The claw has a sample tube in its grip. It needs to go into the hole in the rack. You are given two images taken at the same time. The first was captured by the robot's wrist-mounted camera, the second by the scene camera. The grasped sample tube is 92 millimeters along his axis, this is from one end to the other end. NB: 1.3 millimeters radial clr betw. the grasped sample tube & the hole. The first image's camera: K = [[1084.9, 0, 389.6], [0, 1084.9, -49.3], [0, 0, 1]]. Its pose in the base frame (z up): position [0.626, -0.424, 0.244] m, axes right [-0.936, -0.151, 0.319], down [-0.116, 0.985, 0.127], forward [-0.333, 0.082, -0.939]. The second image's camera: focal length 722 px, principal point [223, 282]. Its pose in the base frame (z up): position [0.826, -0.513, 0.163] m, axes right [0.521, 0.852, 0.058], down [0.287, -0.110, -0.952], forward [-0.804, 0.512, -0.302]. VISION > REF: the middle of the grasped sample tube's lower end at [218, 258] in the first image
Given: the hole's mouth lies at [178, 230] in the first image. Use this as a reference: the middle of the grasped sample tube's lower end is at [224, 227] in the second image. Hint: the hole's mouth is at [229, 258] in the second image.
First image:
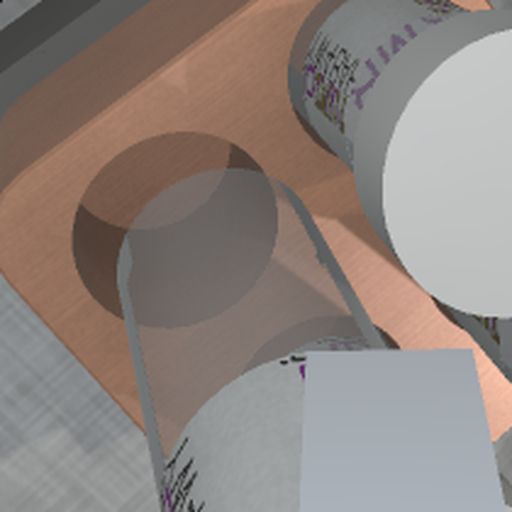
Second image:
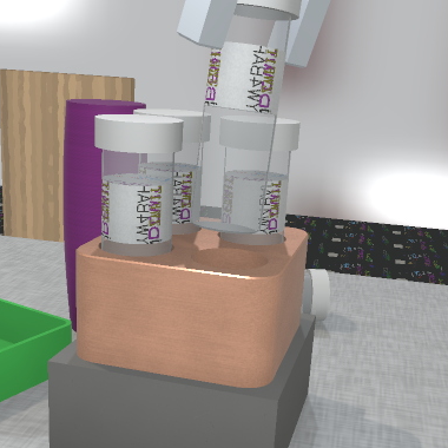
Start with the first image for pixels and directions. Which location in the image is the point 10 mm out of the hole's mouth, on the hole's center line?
[187, 257]
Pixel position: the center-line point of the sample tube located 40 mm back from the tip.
[286, 441]
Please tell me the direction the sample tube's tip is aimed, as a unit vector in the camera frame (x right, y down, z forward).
[-0.33, -0.23, 0.92]
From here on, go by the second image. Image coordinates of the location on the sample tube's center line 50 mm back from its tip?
[242, 97]
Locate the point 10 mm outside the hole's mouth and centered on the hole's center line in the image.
[231, 233]
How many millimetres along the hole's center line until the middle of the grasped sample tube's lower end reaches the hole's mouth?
11.5 mm
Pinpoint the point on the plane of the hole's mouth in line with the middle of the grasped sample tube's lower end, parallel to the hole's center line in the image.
[223, 255]
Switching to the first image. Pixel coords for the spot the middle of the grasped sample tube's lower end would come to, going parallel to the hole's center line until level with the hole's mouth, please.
[205, 227]
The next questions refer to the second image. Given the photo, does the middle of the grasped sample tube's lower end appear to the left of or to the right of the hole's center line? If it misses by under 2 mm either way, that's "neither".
Left
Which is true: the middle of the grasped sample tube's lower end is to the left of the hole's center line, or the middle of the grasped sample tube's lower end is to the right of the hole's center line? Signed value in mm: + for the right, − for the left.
-2.7
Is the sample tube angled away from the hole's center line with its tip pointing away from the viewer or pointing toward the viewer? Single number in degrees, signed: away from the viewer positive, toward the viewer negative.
-4.6
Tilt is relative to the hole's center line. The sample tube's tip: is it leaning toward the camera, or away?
toward
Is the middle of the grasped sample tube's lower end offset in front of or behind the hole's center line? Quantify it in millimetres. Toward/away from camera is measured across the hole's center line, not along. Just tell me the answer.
Behind, 3.1 mm
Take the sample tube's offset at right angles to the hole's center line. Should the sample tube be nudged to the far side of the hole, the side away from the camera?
No
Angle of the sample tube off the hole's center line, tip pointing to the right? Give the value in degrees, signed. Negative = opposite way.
-4.1
